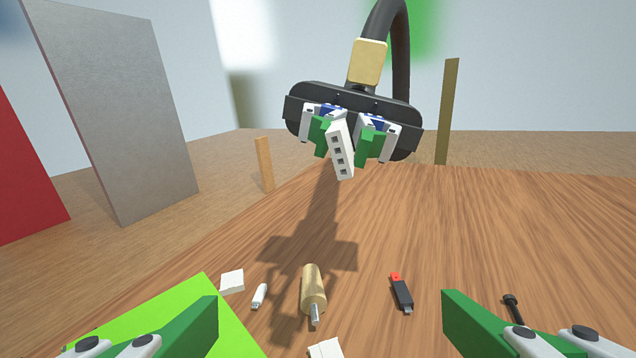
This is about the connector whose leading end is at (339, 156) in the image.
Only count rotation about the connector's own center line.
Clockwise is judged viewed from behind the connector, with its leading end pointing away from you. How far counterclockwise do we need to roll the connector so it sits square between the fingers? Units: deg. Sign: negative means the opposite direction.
+29

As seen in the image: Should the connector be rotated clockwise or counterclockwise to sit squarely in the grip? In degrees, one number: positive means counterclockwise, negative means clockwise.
-29
